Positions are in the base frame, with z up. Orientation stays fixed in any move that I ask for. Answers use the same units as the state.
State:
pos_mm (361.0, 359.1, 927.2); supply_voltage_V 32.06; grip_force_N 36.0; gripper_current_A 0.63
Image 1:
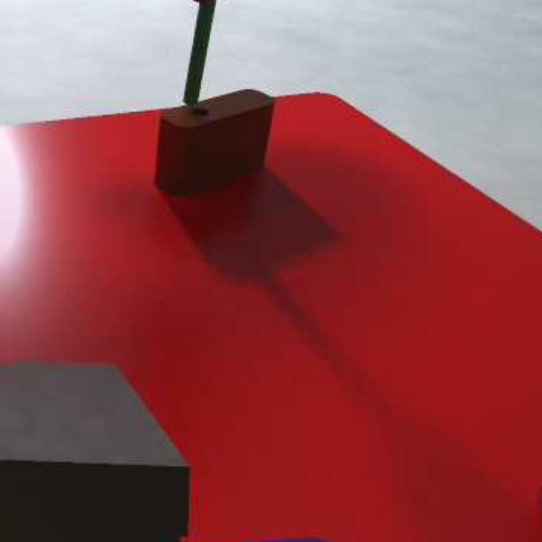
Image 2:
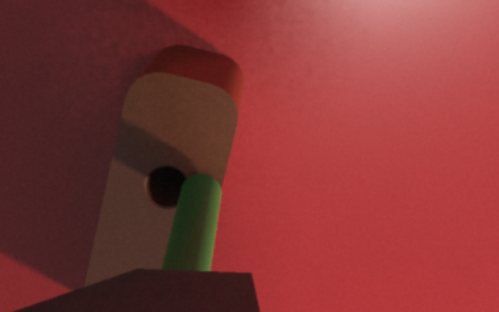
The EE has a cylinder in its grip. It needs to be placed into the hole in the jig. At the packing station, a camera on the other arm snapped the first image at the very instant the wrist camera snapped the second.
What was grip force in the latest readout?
36.0 N
